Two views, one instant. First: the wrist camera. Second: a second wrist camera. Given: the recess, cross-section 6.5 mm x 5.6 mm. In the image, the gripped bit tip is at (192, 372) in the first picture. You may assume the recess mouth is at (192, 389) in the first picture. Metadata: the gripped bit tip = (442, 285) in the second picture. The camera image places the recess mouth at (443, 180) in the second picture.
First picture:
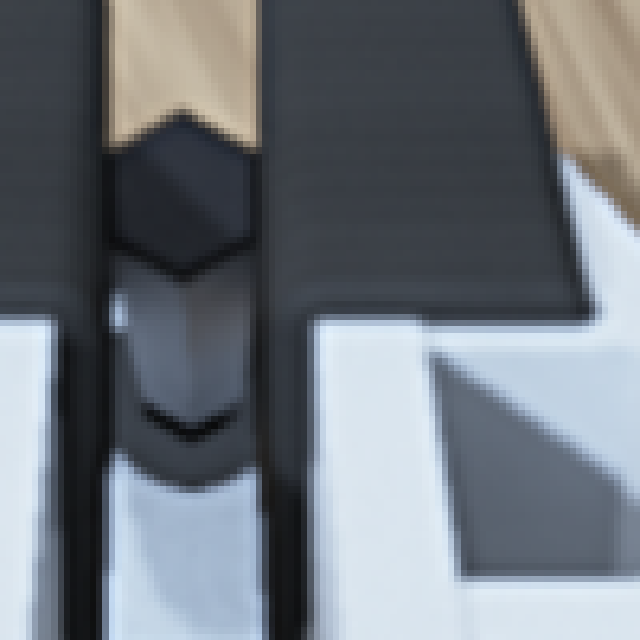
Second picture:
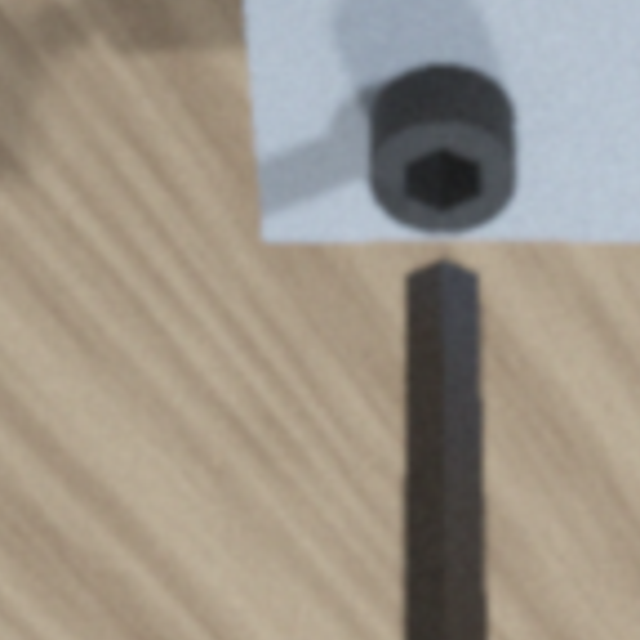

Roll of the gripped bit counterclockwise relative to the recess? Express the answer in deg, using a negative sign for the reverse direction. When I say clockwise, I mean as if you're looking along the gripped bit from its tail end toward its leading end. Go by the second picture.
0
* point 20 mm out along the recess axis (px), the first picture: (192, 357)
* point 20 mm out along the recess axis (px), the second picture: (442, 371)
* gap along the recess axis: 1.2 cm
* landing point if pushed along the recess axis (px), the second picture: (442, 179)
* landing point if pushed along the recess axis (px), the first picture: (192, 389)
